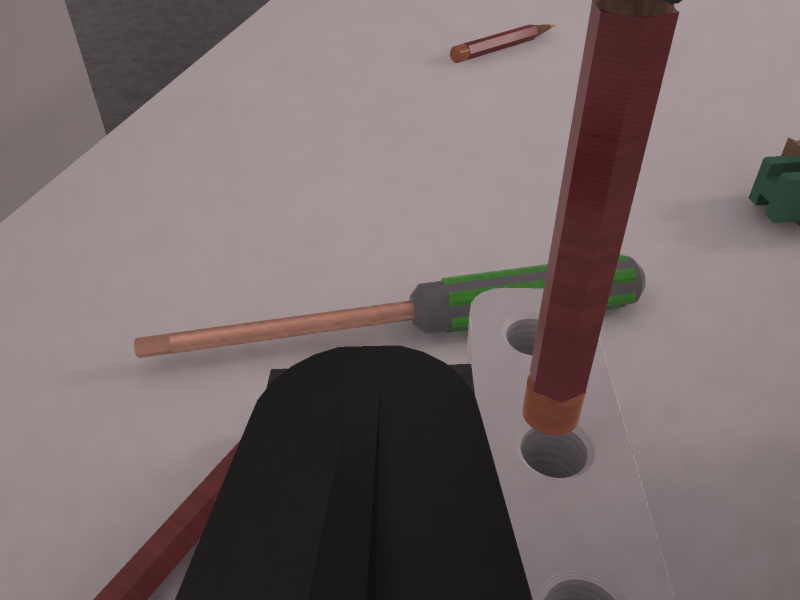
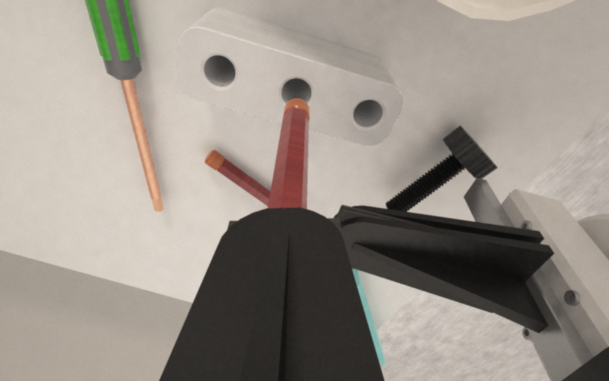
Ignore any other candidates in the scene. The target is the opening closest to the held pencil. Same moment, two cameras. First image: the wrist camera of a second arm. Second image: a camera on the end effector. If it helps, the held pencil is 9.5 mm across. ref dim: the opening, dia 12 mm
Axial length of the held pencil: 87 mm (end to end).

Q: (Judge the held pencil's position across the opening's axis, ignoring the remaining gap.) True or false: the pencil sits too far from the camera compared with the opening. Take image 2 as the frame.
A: True
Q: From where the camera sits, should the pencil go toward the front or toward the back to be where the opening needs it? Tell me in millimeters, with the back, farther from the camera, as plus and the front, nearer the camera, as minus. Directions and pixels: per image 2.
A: -2.5 mm
